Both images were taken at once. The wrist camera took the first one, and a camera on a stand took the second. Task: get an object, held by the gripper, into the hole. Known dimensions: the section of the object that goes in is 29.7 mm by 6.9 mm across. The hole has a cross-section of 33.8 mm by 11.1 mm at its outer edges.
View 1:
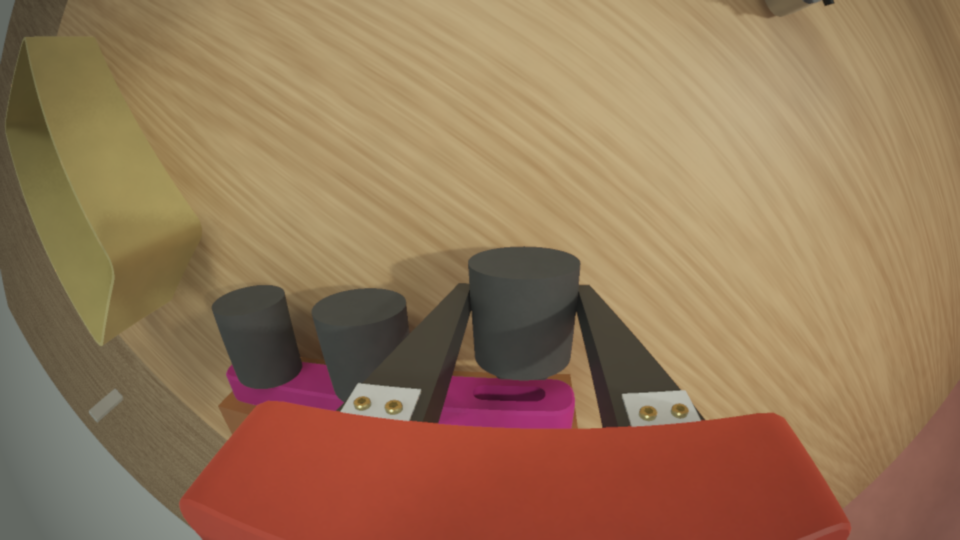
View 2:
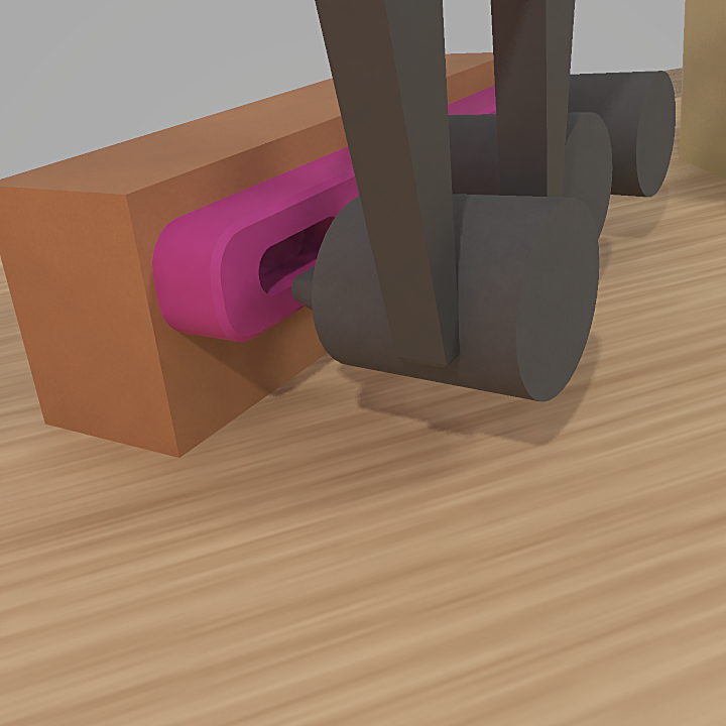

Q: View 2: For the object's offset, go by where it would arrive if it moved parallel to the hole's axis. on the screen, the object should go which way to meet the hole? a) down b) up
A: b
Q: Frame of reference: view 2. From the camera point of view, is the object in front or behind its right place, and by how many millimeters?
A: In front, 4.6 mm
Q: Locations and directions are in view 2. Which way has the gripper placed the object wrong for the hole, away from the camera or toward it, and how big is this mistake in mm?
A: Toward the camera, 4.6 mm.
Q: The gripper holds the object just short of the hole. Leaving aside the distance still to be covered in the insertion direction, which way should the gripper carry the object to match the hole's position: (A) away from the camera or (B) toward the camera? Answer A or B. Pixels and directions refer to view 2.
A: A
